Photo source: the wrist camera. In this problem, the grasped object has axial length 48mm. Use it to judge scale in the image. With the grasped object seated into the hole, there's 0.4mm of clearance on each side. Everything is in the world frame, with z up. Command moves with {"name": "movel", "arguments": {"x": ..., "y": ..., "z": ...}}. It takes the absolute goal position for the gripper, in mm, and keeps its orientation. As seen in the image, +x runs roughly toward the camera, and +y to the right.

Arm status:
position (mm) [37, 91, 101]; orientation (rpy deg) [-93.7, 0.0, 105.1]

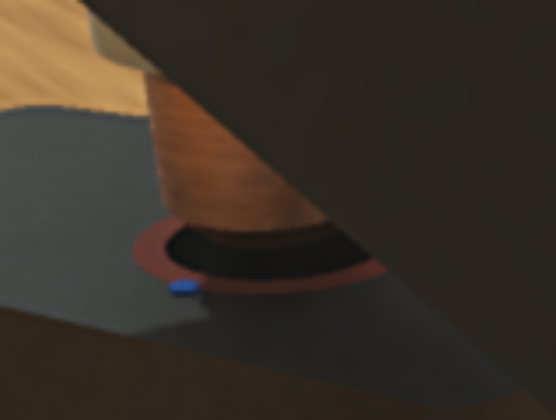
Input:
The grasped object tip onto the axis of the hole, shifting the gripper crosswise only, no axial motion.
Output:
{"name": "movel", "arguments": {"x": 37, "y": 91, "z": 101}}

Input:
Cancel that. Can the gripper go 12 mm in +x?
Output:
{"name": "movel", "arguments": {"x": 49, "y": 91, "z": 101}}
